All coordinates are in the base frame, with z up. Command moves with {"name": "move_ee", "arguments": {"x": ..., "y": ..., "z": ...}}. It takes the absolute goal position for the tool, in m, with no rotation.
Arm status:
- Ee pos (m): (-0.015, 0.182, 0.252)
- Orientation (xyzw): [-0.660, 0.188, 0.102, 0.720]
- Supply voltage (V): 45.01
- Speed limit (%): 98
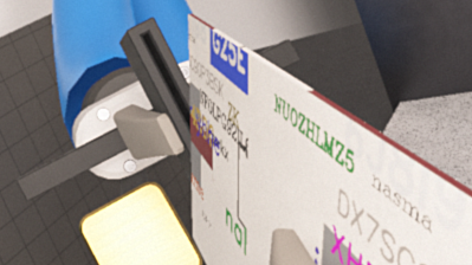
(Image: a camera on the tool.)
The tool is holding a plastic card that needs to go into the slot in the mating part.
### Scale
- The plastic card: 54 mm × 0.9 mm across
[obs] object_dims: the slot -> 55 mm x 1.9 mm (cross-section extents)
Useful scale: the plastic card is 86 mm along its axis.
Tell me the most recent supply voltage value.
45.01 V
